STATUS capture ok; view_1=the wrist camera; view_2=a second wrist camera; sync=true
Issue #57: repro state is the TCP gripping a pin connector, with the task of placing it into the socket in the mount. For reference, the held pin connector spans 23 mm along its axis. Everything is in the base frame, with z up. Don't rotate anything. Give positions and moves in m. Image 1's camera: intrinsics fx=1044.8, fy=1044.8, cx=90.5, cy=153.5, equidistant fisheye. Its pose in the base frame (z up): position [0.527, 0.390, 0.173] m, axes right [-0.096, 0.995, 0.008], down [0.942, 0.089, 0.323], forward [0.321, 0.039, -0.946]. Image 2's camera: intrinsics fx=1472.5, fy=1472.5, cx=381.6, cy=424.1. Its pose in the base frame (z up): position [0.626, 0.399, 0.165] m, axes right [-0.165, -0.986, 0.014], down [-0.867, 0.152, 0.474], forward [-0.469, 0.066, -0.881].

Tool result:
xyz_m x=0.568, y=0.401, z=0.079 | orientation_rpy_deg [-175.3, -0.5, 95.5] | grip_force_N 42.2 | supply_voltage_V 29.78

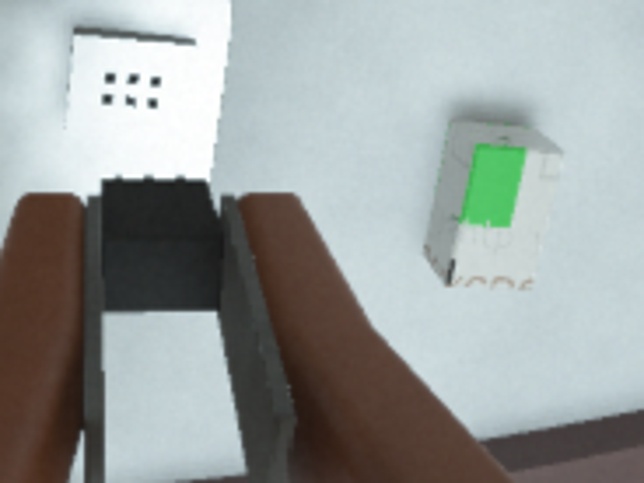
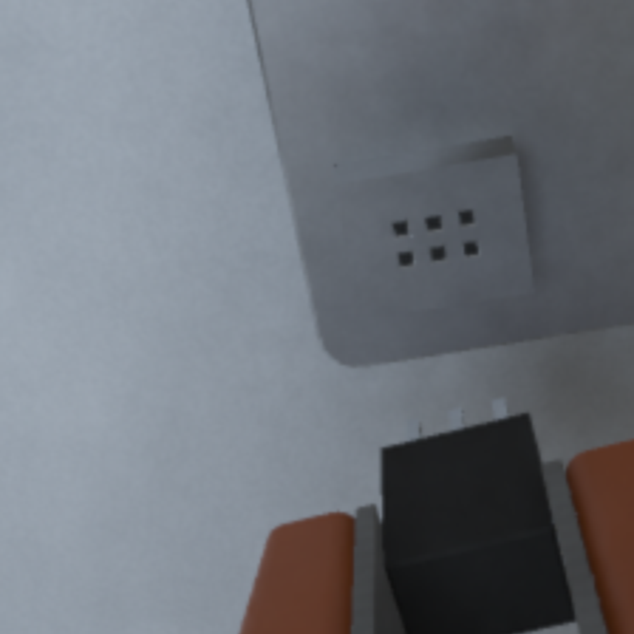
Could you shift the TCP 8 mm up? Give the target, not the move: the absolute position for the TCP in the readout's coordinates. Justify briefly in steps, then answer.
Now at x=0.568, y=0.401, z=0.079
Move by x=0.000, y=0.000, z=0.008
x: 0.568 + 0.000 = 0.568
y: 0.401 + 0.000 = 0.401
z: 0.079 + 0.008 = 0.087
=> x=0.568, y=0.401, z=0.087
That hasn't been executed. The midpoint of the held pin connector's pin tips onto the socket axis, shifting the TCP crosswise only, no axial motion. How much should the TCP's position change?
x=0.000, y=0.000, z=0.000
